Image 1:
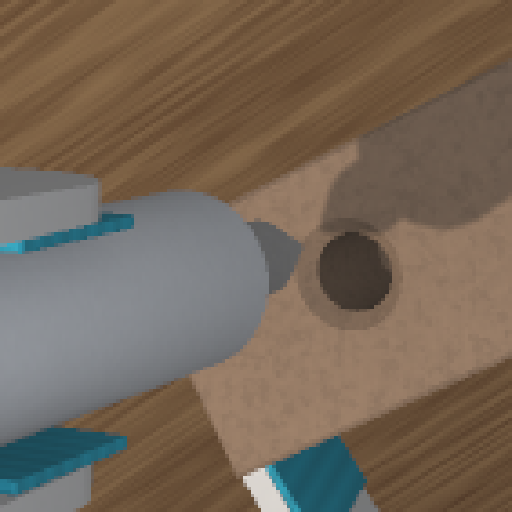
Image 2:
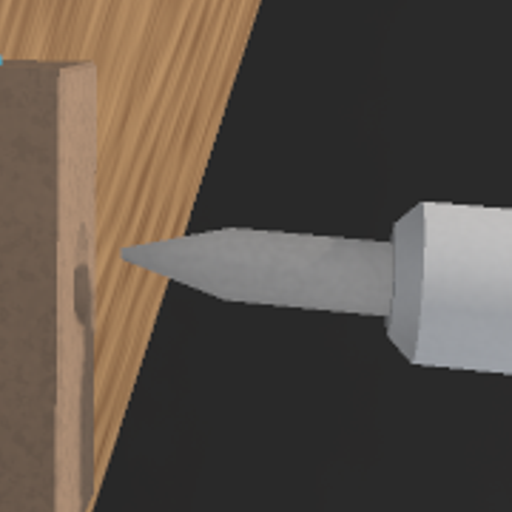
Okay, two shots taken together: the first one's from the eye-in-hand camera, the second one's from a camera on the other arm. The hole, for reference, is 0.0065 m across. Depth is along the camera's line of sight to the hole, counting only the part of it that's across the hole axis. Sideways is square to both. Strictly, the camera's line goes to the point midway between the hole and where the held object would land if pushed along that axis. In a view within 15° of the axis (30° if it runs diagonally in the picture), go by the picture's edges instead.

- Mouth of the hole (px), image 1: [348, 274]
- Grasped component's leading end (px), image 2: [120, 253]
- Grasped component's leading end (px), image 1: [298, 247]
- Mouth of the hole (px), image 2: [81, 279]
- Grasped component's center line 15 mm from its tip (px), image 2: [305, 271]
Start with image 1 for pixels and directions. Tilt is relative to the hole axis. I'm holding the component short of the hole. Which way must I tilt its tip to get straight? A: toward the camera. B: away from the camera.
A
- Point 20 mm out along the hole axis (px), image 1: [248, 315]
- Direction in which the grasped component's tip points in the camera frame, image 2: [-0.98, -0.07, 0.20]
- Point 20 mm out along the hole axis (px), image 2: [333, 289]
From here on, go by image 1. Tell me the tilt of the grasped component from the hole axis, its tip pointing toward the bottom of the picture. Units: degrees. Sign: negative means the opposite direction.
1
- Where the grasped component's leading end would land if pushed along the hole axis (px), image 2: [87, 252]
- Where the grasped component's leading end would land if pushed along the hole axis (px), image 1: [311, 242]
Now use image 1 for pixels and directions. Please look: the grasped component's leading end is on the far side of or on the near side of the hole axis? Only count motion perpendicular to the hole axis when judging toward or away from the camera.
Far side
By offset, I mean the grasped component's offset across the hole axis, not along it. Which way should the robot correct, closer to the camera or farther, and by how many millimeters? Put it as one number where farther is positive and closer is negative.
-2.0 mm
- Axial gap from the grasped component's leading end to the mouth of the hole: 2.8 mm
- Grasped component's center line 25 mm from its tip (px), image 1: [177, 281]
